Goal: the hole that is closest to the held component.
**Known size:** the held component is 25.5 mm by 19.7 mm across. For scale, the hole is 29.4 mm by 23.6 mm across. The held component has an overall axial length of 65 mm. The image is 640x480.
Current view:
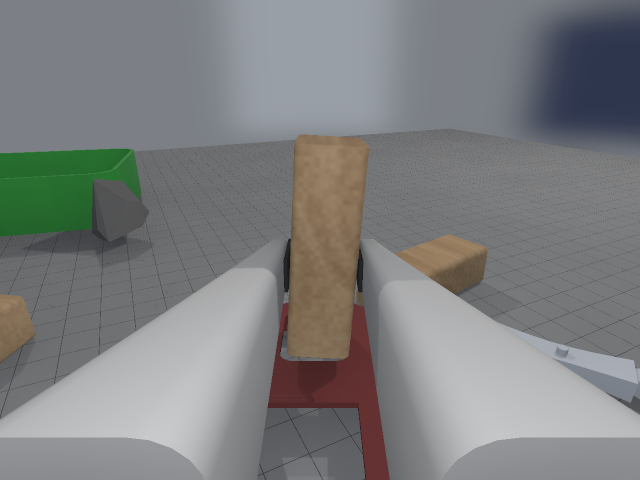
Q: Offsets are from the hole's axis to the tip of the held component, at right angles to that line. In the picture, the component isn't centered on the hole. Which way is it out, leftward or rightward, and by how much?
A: Rightward, 1 mm

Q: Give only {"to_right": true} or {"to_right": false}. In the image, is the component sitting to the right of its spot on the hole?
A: {"to_right": true}

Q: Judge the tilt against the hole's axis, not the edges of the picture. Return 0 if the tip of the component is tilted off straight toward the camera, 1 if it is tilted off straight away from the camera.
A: 0

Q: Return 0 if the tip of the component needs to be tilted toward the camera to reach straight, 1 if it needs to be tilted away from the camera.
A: 1

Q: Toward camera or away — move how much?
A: 8 mm away from the camera.

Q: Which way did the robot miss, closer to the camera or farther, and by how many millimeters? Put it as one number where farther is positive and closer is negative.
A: -8 mm

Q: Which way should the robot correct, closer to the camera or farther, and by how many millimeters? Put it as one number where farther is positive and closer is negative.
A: +8 mm

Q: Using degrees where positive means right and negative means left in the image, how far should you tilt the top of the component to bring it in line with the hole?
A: -4°
